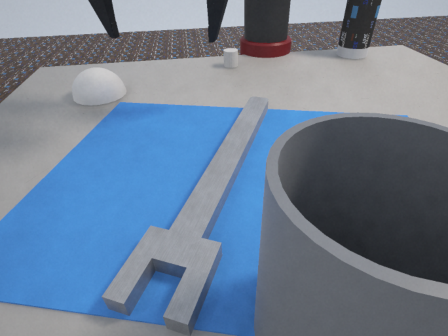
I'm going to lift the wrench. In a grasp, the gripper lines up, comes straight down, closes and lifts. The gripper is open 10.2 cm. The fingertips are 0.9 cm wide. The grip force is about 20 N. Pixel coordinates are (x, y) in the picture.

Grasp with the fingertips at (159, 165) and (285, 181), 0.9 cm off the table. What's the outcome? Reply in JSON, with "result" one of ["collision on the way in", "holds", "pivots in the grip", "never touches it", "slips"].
{"result": "holds"}
